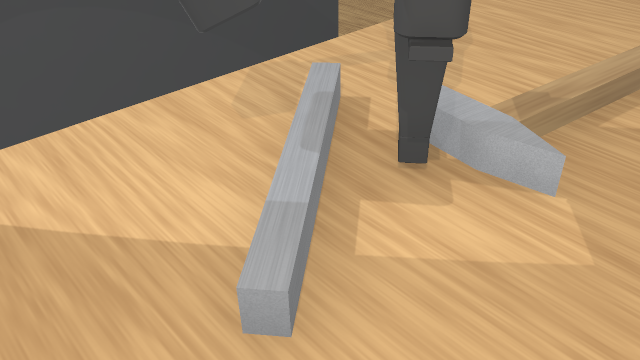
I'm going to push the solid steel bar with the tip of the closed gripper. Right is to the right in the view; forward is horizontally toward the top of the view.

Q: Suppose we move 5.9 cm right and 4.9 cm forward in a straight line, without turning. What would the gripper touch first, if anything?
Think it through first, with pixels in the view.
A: Path of the gripper's tip: (412, 154) to (495, 112)
Height above the table: 0.7 cm to 0.7 cm
After 1.5 cm, a finger hits the hammer at (444, 114).
Answer: The hammer
